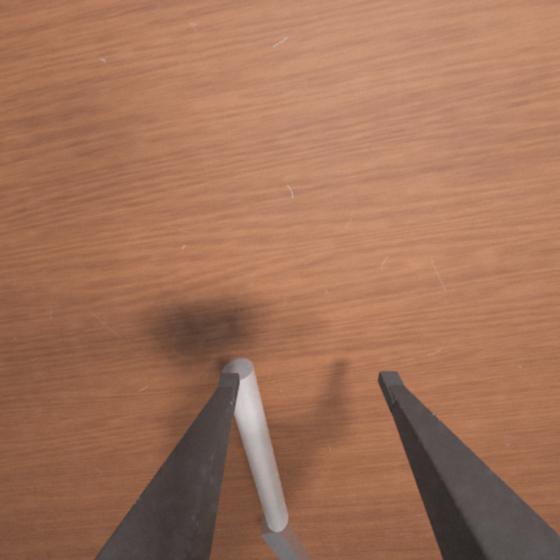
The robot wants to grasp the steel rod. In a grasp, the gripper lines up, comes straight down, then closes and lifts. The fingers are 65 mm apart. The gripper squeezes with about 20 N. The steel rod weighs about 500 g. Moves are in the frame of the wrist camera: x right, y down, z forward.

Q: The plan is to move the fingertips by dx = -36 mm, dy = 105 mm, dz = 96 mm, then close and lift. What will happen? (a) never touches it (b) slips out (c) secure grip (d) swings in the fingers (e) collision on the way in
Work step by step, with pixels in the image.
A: Open fingertips: (213, 460) and (291, 460)
Their height above the table: 8 mm
Way in: clear.
The fingers overlap it by 13 mm from their tips.
Width at the pads: 20 mm
Once gripped, the pads press on it head-on.
Weight: about 500 g
Center of mass: (261, 457), 8 mm horizontally from the middle of where it's gripped
The pads can hold that.
Answer: c
